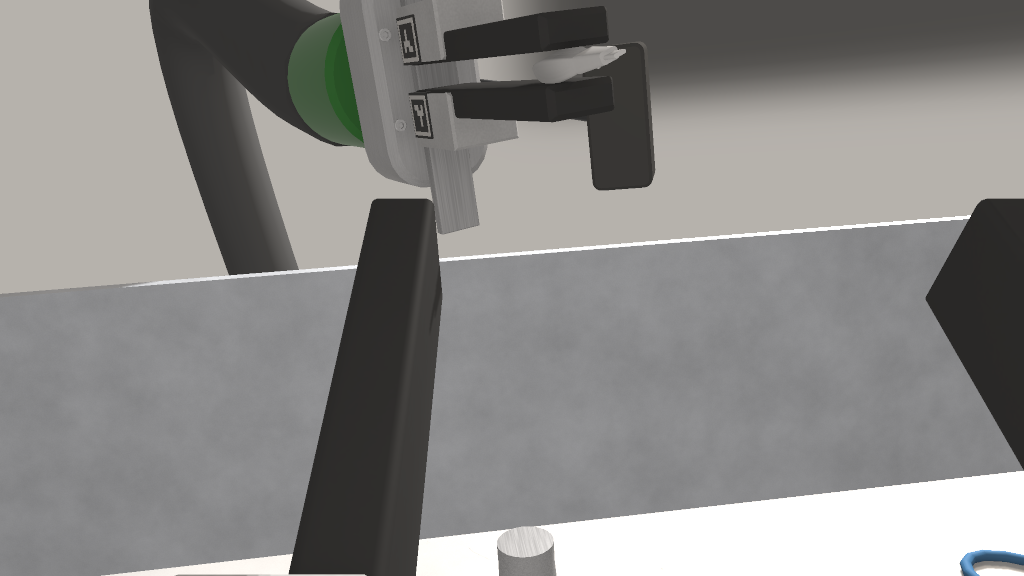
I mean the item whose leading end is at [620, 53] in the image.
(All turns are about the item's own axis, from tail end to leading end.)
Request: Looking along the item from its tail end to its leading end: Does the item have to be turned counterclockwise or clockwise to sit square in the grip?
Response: counterclockwise
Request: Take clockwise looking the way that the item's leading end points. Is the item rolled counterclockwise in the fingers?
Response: no
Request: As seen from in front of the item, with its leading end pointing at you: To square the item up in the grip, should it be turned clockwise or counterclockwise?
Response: clockwise
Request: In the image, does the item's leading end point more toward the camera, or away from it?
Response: toward
